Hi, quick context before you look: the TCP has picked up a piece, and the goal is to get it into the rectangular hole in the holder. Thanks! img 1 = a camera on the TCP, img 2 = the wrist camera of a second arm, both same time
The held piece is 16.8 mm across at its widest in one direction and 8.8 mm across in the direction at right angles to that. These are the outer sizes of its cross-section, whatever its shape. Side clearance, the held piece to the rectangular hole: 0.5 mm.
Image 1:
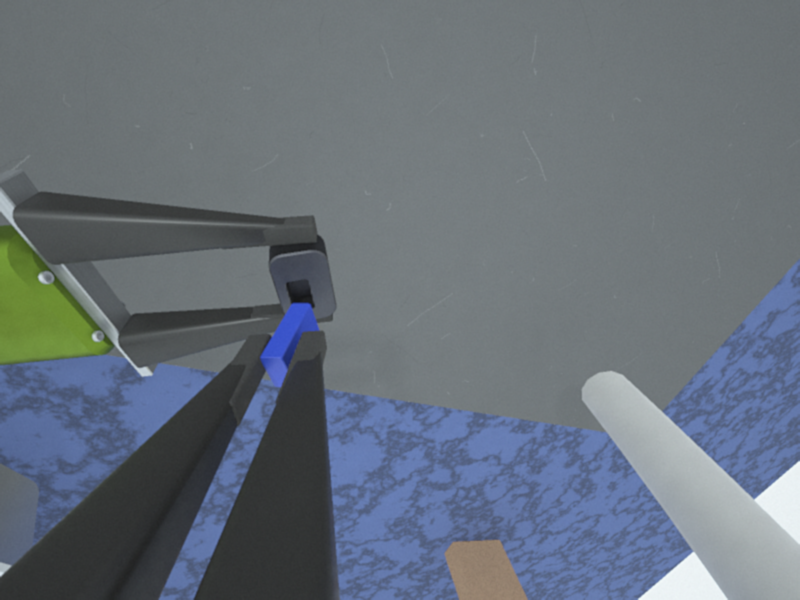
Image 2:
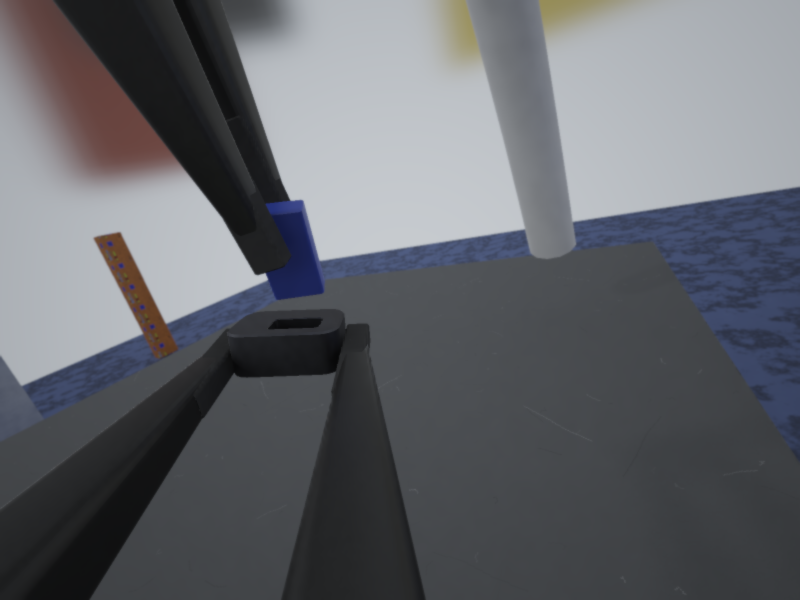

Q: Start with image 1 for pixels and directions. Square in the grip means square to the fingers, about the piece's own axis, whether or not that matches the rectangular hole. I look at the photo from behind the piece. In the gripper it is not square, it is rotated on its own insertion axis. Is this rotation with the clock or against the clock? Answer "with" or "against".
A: against
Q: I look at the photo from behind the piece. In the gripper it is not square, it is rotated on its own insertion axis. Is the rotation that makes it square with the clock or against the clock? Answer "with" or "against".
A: with
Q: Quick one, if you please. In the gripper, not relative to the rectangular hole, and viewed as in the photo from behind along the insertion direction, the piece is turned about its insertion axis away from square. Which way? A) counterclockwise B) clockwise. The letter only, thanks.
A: A
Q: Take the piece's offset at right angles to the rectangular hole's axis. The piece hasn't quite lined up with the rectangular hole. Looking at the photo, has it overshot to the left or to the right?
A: It has overshot to the right.
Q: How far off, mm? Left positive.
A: -1.6 mm
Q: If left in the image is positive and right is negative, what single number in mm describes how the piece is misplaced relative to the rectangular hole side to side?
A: -1.6 mm
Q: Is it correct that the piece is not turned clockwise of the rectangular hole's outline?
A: Yes
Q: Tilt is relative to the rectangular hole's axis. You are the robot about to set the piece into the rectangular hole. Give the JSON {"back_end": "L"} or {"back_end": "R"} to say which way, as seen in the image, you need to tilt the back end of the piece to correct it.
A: {"back_end": "R"}
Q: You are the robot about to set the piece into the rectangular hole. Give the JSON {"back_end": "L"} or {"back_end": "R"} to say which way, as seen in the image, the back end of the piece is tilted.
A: {"back_end": "L"}
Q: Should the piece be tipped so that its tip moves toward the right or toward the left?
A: Its tip should move toward the left.
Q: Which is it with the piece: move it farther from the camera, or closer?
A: Move it closer to the camera, 2.7 mm.
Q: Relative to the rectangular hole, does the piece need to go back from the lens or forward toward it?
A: Forward toward the lens, 2.7 mm.
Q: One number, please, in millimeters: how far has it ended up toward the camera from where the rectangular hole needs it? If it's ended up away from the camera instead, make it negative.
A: -2.7 mm
